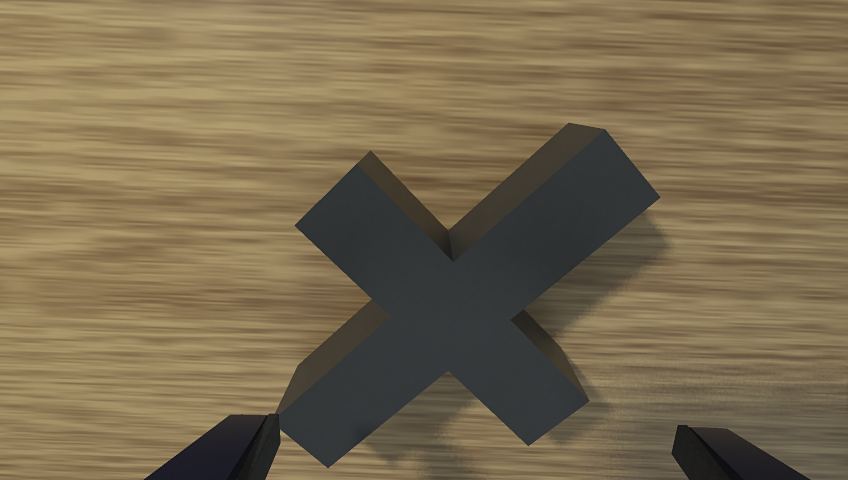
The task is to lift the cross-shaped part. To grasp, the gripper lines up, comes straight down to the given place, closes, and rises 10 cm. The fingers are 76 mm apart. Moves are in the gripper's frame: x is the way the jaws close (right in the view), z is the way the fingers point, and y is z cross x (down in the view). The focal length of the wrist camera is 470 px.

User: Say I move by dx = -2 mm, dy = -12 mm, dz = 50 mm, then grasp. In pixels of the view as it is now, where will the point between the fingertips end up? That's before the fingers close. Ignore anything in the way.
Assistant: [453, 277]

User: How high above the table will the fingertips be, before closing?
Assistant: 7 mm

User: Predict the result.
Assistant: It's held firmly, and lifts cleanly.
